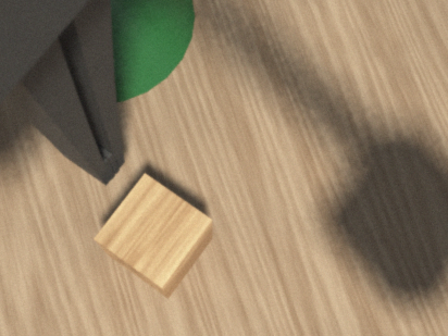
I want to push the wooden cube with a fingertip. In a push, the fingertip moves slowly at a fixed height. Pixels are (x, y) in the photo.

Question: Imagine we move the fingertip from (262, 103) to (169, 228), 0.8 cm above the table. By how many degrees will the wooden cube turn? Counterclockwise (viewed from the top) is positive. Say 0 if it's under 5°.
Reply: 0
